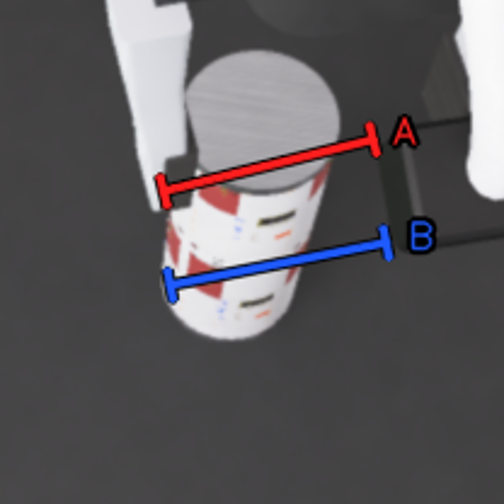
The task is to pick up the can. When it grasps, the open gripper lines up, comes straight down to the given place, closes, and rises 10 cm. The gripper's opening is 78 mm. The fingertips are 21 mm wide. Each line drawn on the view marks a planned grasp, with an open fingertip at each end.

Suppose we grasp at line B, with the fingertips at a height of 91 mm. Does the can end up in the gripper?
No.
